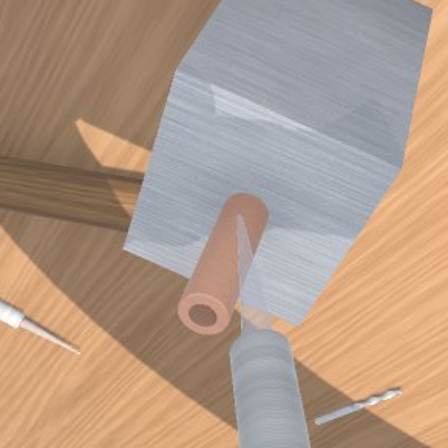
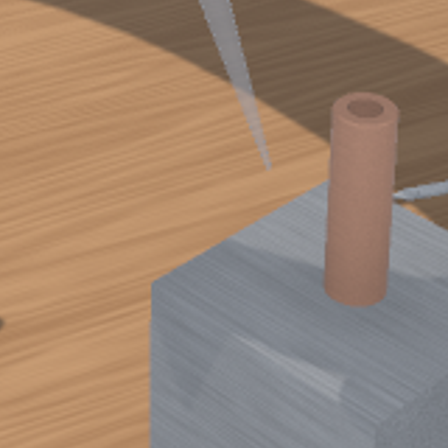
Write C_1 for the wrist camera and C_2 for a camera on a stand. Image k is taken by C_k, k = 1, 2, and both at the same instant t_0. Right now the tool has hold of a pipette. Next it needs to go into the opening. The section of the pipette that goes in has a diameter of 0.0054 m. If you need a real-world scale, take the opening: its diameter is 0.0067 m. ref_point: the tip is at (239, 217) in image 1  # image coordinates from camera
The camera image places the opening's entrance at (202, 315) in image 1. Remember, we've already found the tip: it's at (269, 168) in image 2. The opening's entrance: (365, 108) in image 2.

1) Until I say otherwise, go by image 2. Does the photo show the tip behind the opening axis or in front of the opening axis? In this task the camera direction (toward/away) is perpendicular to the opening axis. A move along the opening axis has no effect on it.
in front
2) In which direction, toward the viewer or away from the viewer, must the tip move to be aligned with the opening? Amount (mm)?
away, 23 mm
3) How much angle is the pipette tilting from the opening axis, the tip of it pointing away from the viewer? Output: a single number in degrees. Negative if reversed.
-4.9
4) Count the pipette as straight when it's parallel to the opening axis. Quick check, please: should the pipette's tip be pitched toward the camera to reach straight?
No
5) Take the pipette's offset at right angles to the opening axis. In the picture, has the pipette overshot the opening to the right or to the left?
It has overshot to the left.
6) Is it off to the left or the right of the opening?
left
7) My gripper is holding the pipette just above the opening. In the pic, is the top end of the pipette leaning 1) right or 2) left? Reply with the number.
2
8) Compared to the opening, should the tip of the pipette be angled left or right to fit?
Left.
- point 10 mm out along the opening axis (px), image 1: (190, 345)
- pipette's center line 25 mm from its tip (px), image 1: (252, 299)
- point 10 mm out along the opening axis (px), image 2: (368, 61)
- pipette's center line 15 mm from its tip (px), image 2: (244, 93)
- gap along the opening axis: 0 mm
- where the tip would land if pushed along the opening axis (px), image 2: (269, 170)
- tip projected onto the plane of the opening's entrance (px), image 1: (239, 216)
